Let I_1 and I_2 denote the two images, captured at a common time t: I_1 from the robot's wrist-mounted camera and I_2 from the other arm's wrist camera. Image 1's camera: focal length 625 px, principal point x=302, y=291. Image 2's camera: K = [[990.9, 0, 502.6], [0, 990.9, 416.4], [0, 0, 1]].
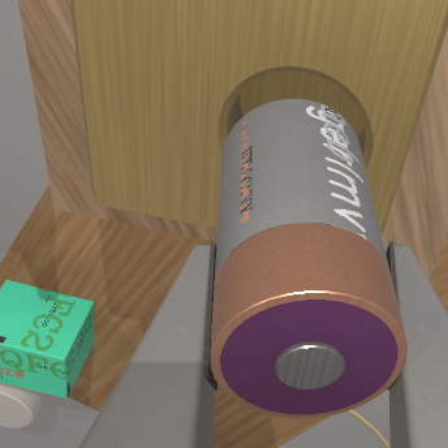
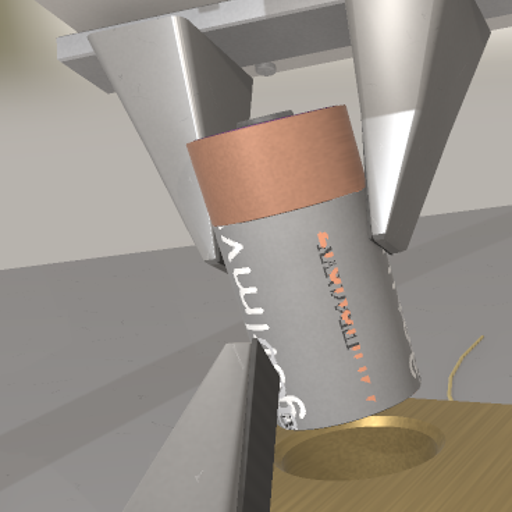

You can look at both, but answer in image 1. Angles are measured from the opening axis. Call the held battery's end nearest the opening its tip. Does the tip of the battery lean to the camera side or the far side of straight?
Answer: It leans to the far side, by 3°.
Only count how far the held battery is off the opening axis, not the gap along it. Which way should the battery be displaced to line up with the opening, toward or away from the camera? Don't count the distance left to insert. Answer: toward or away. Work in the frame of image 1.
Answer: away
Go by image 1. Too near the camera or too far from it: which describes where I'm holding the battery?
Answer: Too near the camera.
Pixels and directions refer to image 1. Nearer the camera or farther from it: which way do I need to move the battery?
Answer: Farther from it.
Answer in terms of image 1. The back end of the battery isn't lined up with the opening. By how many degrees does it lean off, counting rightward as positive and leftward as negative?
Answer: +10°
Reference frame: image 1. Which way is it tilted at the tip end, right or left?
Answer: left
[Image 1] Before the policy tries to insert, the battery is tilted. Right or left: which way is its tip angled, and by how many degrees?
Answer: Left, 10 degrees
